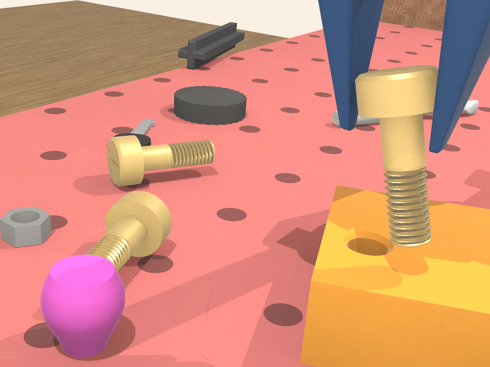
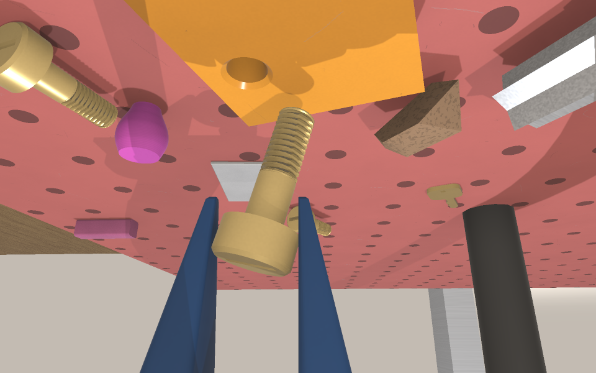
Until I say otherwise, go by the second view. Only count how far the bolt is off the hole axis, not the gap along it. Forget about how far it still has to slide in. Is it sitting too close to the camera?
No
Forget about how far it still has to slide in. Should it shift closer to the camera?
Yes
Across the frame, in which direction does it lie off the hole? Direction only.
right
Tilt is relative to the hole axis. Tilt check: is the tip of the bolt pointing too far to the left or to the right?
right
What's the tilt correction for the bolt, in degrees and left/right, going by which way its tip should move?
15° left
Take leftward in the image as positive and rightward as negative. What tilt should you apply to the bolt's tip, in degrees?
15°
